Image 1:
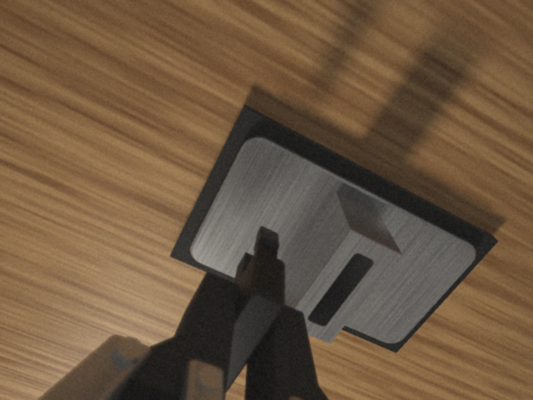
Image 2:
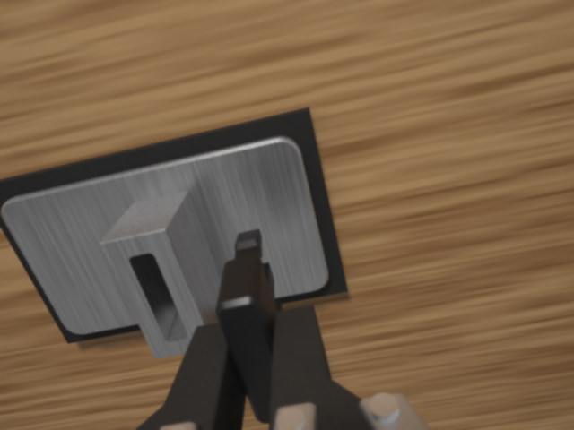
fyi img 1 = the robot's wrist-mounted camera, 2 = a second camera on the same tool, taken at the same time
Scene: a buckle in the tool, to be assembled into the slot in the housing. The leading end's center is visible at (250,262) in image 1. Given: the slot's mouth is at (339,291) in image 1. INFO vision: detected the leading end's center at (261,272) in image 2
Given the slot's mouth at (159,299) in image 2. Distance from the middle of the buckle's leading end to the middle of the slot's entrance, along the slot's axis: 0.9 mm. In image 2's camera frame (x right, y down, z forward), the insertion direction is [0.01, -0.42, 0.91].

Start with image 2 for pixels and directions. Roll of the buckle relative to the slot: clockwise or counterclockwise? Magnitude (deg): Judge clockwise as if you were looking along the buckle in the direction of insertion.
0 deg

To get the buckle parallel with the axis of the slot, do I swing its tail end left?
yes

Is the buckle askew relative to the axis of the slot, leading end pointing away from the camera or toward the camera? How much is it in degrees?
away, 1 deg

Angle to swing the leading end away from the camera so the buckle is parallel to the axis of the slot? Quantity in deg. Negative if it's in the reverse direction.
-1

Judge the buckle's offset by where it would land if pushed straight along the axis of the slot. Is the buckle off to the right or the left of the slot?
It's off to the right.

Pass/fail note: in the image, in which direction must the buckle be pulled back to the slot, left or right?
Left

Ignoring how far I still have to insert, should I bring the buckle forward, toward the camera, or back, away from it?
I should bring it back.

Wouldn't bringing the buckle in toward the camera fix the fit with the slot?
No
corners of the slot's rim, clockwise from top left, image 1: (355,251), (375,261), (324,327), (305,319)
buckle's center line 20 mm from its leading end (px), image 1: (244,299)
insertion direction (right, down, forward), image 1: [0.01, -0.42, 0.91]
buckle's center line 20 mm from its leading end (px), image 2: (259,313)
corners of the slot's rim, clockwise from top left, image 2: (127,257), (152,252), (189,338), (166,342)
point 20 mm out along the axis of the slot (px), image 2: (139,343)
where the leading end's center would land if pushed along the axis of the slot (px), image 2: (261,270)
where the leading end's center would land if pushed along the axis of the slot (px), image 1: (250,260)

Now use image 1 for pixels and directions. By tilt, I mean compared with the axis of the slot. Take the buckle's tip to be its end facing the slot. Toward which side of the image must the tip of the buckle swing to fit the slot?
Left

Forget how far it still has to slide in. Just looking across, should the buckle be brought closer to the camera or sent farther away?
farther away
